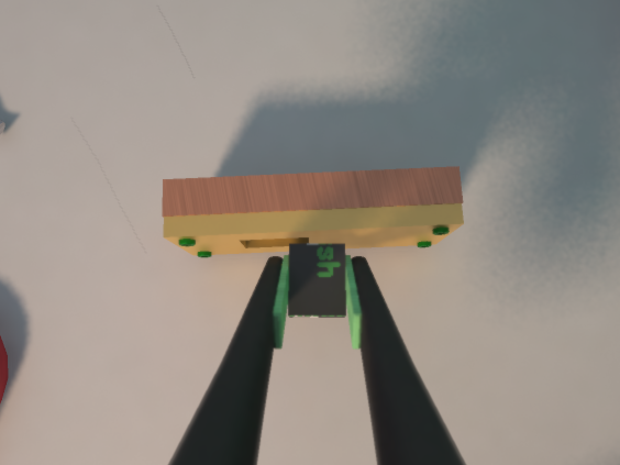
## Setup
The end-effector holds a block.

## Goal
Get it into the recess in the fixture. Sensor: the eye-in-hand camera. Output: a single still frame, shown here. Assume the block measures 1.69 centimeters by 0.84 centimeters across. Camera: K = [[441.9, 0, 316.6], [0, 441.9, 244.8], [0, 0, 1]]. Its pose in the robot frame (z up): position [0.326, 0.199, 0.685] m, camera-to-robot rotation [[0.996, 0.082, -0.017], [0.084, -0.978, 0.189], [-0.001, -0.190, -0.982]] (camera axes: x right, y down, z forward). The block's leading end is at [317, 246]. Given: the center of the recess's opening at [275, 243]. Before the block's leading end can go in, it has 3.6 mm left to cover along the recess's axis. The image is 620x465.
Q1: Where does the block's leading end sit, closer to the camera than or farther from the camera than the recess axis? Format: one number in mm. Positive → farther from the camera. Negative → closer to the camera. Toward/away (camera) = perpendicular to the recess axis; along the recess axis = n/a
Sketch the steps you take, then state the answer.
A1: Leading end at [317, 246], recess at [275, 243]
Gap along the axis ≈ 3.6 mm
Pushed straight in, it lands at [316, 235]
Its miss has a component of 6.3 px closer to the camera
Scale that way ≈ 0.64 px/mm
Offset = 6.3 / 0.64 = 9.8 mm
Final answer: -9.8
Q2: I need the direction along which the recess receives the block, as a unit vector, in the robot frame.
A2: [-0.13, 0.99, 0.00]
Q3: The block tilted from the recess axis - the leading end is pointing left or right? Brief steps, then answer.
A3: Leading end at [317, 246]
20 mm back along its center line: [317, 311]
If it were straight, that would be at [320, 311]
The difference has a component of 3.2 px left
At about 3.32 px/mm, that's 3.2 / 3.32 = 1.0 mm
Its back end leans asin(1.0 / 20) = 3° that way, so its leading end points right
Final answer: Right
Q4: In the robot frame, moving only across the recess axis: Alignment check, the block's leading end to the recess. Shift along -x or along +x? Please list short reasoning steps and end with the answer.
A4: Move right ≈ -13.2 mm, along [0.99, 0.13, -0.04]
Move farther from the camera ≈ 10.0 mm, along [-0.04, -0.01, -1.00]
x: -13.2 × 0.99 + 10.0 × -0.04 = -13.5 mm
Final answer: -x
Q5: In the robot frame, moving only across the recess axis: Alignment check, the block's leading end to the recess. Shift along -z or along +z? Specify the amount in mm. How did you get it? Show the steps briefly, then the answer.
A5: Move right ≈ -13.2 mm, along [0.99, 0.13, -0.04]
Move farther from the camera ≈ 10.0 mm, along [-0.04, -0.01, -1.00]
z: -13.2 × -0.04 + 10.0 × -1.0 = -9.5 mm
Final answer: -z, 9.5 mm
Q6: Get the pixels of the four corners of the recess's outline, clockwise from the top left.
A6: [238, 240], [308, 237], [309, 245], [245, 248]
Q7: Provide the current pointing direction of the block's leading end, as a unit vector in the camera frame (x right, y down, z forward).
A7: [0.00, -0.97, 0.23]
